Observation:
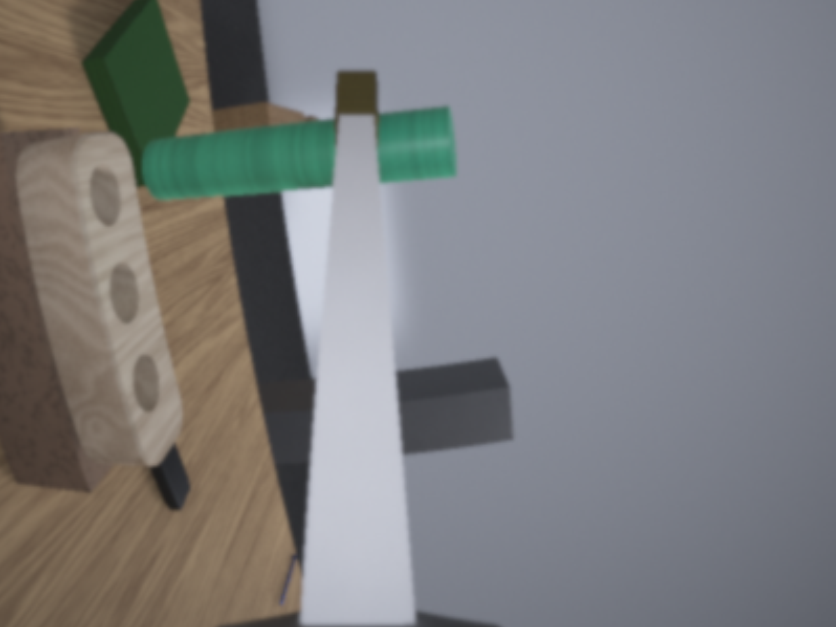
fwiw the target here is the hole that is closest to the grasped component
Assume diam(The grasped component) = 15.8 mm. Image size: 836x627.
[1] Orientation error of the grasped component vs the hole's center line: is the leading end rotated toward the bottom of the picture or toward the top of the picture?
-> Up

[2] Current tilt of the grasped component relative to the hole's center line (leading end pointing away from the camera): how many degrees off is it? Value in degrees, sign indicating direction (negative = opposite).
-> 9.4

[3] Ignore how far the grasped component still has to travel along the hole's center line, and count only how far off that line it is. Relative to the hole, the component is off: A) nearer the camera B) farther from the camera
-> B

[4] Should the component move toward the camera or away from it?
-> toward

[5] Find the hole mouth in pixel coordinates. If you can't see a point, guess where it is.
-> [106, 194]

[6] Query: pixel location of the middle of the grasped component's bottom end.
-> [159, 169]

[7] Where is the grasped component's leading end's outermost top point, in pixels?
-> [156, 139]

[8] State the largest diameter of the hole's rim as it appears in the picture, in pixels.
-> 63 px

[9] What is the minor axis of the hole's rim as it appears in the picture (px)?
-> 30 px

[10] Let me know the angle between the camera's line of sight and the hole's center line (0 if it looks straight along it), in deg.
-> 60.8°

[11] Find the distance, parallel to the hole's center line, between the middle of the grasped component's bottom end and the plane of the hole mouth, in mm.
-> 15 mm

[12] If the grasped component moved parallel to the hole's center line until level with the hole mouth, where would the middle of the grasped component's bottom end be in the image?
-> [110, 176]

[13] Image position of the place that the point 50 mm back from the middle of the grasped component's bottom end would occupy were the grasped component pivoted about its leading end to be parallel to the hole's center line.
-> [351, 142]
